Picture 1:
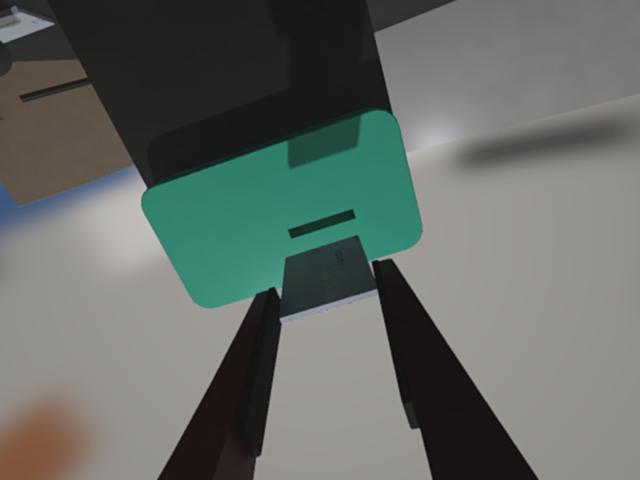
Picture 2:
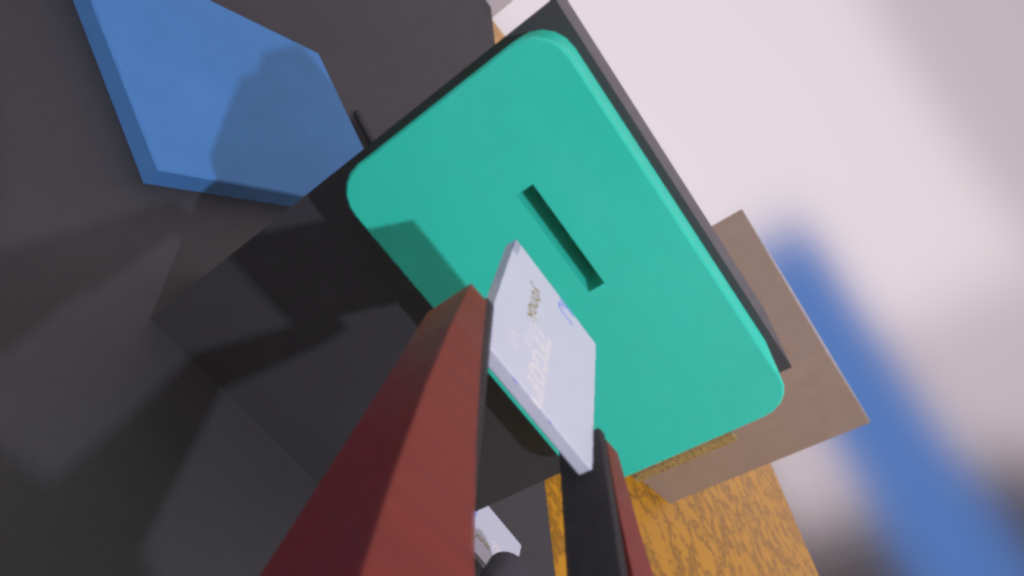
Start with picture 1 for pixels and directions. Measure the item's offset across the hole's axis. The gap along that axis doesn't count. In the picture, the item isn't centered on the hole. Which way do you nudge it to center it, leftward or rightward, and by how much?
Rightward, 0.7 mm
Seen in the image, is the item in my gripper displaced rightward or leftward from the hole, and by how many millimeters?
Leftward, 0.7 mm
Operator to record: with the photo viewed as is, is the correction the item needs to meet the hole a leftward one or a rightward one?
Rightward
